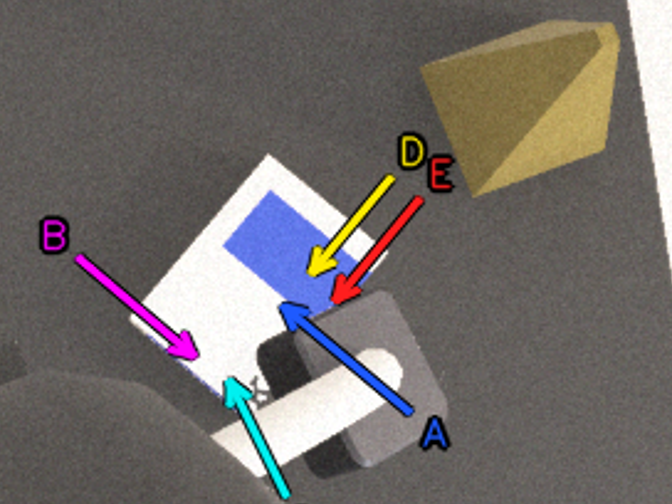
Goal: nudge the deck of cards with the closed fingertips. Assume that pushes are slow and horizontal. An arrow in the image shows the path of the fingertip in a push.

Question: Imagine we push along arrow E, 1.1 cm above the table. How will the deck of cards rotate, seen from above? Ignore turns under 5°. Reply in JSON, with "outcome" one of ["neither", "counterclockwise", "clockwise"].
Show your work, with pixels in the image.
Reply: The push goes from (418, 200) to (336, 299).
In the image, it goes mostly down.
The center of mass is at (256, 287).
The push's line passes right of the center of mass.
Pushing down, right of the center of mass, turns it clockwise.
Answer: {"outcome": "clockwise"}
